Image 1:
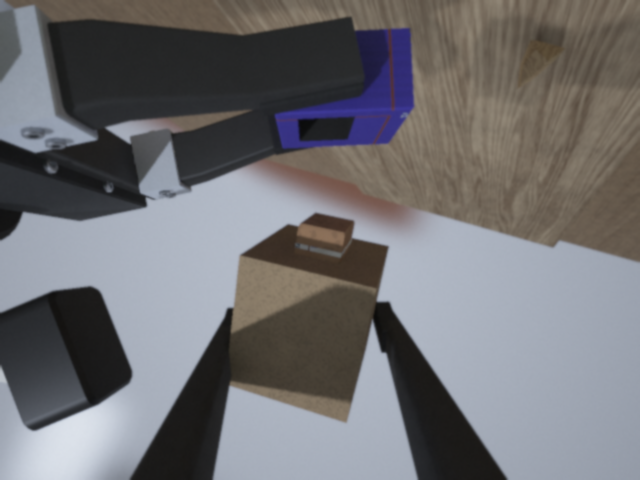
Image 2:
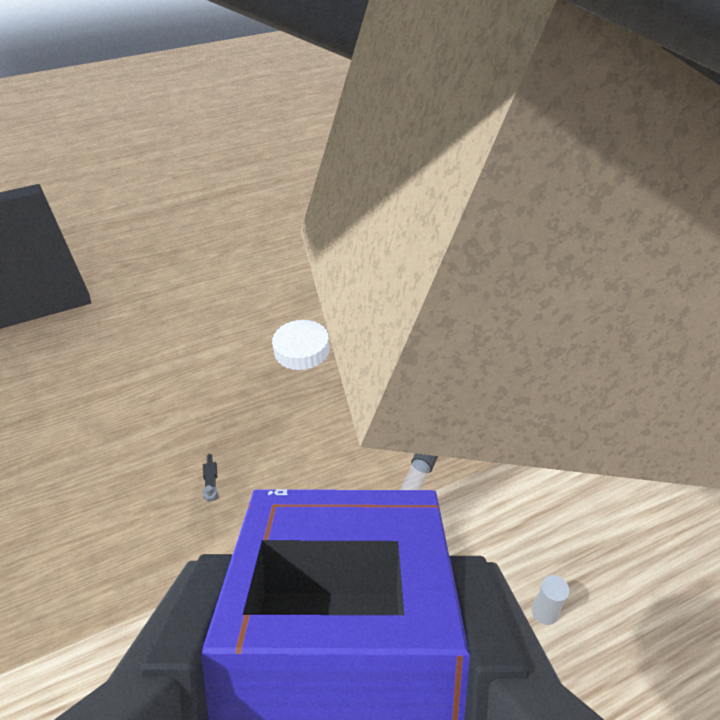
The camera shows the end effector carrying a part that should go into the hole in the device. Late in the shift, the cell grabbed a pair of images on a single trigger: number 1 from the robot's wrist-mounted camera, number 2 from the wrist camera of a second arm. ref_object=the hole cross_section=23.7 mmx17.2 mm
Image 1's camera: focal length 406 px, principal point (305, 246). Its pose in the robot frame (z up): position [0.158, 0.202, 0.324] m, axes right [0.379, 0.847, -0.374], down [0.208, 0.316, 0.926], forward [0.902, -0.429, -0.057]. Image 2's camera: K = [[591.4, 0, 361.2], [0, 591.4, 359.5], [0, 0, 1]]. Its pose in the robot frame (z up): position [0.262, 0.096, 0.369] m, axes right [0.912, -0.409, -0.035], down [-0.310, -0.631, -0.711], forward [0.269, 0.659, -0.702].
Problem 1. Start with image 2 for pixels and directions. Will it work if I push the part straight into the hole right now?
No. Swing the part's tail end 19° left and 10° away from the camera, pivoting on its leading end. Roll it 14° clockwise, as seen from its tail end. Shift the part 21.9 mm left and 2.7 mm towards the camera. Then push it straight in.
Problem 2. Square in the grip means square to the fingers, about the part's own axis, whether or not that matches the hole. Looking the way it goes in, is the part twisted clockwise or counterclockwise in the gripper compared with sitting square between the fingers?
It's twisted counterclockwise in the gripper.
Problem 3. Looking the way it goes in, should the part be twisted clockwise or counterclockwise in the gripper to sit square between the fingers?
It should be twisted clockwise in the gripper.
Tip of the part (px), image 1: (328, 221)
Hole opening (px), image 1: (324, 130)
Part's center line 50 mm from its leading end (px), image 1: (308, 337)
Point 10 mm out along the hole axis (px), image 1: (326, 160)
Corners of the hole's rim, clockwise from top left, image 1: (297, 118), (355, 116), (347, 139), (299, 141)
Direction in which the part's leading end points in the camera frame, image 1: [0.15, -0.94, -0.30]
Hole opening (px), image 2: (326, 574)
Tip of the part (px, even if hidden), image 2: (476, 412)
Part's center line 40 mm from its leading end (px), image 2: (628, 138)
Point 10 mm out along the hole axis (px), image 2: (325, 521)
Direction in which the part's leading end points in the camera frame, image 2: [-0.32, 0.80, 0.50]
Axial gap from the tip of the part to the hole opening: 28.0 mm
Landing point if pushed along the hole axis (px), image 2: (464, 570)
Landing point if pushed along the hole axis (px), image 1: (325, 148)
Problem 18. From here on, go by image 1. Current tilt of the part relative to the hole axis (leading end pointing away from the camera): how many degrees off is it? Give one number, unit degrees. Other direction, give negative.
-18
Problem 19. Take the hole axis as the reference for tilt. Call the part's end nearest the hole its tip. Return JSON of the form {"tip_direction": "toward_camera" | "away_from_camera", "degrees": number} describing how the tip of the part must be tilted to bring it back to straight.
{"tip_direction": "away_from_camera", "degrees": 18}
